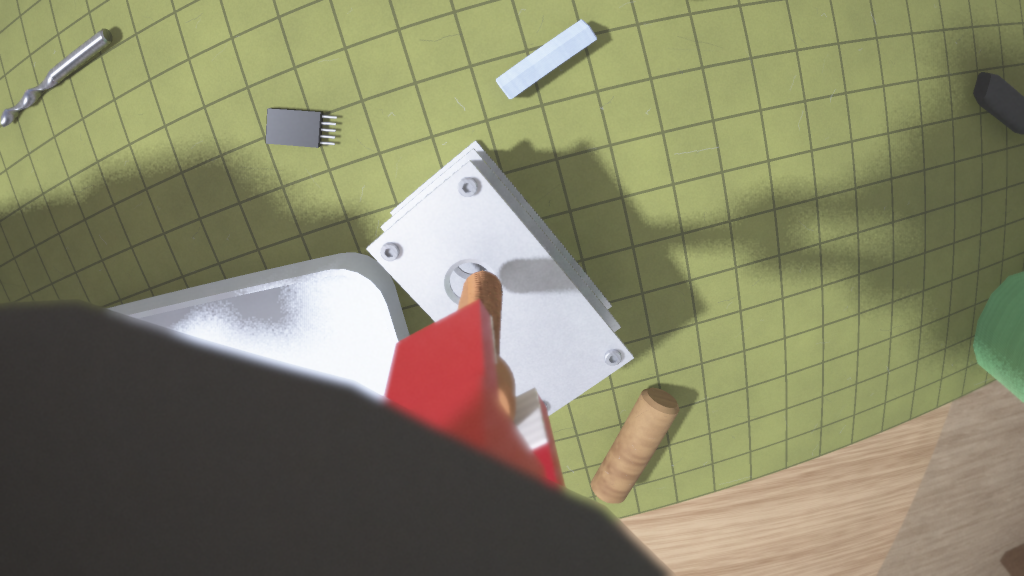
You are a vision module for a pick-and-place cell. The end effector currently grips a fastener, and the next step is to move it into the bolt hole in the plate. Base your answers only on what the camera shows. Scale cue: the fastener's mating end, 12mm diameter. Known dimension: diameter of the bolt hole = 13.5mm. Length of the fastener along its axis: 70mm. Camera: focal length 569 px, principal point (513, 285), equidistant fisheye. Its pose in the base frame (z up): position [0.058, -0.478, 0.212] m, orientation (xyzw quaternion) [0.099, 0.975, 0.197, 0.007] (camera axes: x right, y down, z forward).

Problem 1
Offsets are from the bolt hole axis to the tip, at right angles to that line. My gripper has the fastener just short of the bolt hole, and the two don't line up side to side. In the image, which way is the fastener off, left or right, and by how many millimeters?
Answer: Right, 4 mm
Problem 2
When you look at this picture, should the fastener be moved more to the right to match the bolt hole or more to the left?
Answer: left
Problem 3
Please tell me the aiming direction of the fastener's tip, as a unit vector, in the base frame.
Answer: [-0.01, 0.08, -1.00]
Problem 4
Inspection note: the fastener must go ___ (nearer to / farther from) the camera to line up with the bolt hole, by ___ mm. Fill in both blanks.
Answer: Farther from, 3 mm
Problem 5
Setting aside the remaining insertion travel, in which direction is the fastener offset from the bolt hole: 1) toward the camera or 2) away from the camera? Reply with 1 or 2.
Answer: 1
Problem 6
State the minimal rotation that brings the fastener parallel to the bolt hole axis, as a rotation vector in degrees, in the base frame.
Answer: [-5, 0, 0]
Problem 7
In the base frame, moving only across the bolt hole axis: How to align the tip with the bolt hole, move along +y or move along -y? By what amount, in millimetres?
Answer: 2 mm +y
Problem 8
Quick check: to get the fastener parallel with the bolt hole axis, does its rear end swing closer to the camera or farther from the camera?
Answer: farther
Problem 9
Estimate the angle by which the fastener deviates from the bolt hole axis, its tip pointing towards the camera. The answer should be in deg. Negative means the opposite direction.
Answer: -4.2
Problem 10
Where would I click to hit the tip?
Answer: (483, 289)
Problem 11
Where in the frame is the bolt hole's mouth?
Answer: (470, 283)
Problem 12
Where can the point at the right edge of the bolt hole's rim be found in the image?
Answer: (491, 285)
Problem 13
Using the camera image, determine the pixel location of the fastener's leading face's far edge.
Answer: (481, 307)
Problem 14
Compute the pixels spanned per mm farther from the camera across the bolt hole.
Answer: 2.9
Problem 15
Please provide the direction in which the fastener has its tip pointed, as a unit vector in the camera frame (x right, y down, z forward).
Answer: [0.00, -0.31, 0.95]
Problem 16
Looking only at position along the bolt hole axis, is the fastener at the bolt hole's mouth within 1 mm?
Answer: no
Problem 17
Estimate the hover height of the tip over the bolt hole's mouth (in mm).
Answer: 11
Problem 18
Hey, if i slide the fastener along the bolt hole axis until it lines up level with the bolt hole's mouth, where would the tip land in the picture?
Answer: (483, 275)
